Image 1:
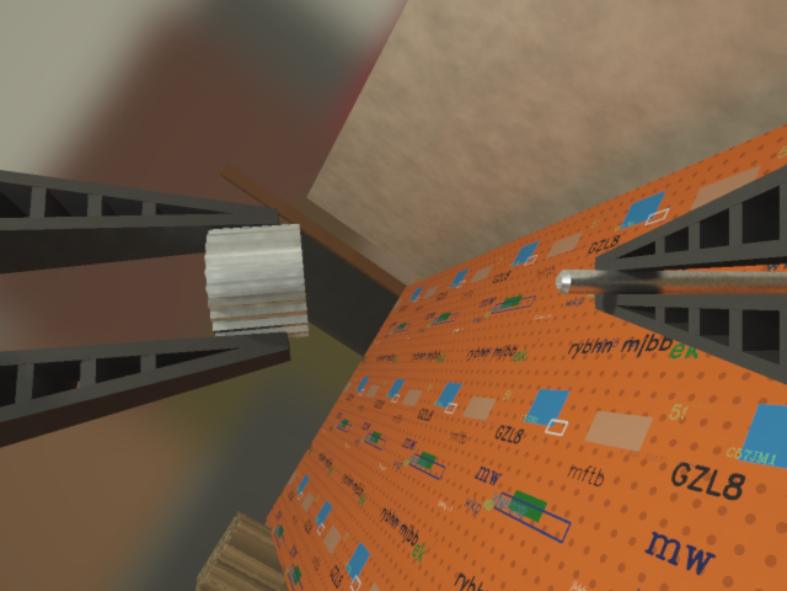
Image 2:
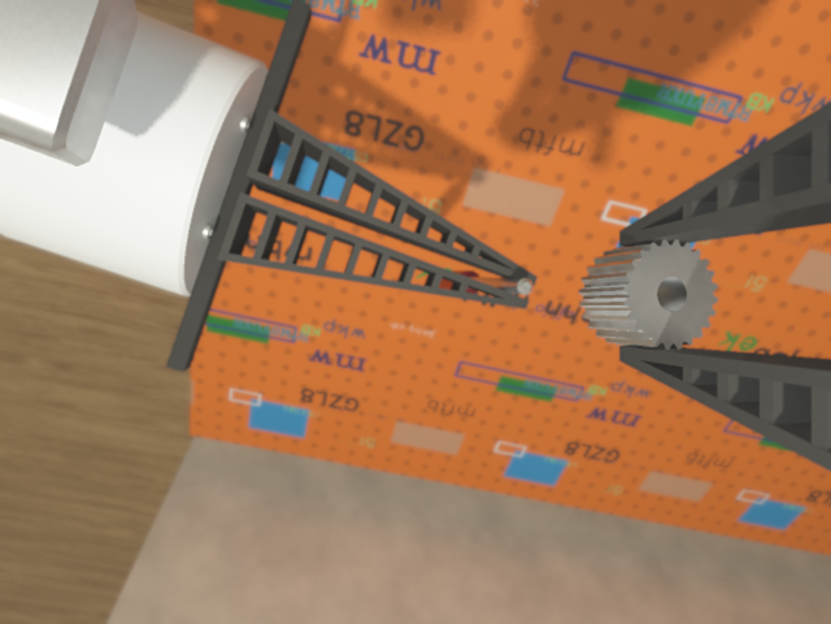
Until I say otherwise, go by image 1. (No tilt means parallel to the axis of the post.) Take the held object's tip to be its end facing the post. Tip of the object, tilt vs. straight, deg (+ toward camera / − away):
3°
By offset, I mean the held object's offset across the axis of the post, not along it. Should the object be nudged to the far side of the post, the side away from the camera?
No
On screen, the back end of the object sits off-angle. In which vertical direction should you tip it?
Up
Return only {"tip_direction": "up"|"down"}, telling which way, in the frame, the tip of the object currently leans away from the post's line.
{"tip_direction": "up"}
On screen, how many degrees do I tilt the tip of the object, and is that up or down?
5°, down
